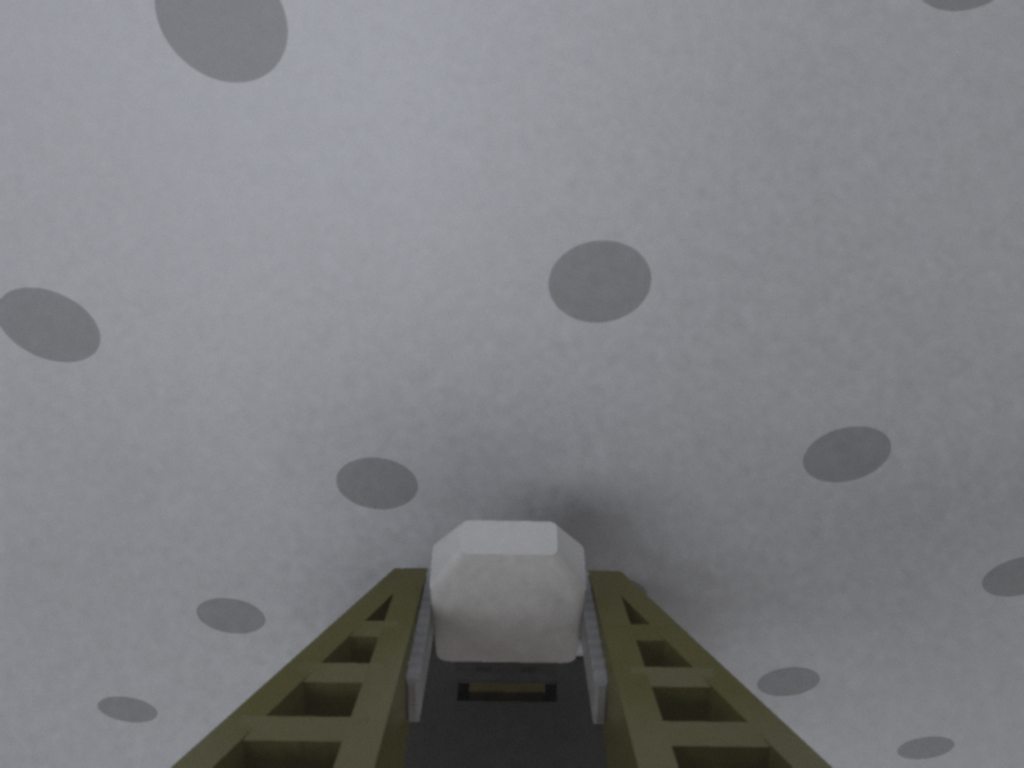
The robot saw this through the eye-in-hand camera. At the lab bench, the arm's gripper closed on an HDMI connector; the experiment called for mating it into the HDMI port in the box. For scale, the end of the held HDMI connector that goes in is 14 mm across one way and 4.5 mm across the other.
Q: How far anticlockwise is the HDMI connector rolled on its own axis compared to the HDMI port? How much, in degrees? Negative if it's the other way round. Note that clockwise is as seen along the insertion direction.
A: 0.0

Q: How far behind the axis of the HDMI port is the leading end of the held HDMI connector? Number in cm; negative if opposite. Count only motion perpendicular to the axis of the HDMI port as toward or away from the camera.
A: 0.01

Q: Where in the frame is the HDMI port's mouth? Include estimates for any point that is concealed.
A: (507, 684)

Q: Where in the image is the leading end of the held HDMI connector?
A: (506, 669)

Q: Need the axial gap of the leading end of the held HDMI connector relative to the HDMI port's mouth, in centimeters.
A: 0.44

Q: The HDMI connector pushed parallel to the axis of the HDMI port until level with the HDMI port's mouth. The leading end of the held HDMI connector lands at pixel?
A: (505, 684)

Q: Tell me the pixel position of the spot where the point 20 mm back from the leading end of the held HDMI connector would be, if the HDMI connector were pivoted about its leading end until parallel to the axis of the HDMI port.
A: (507, 592)
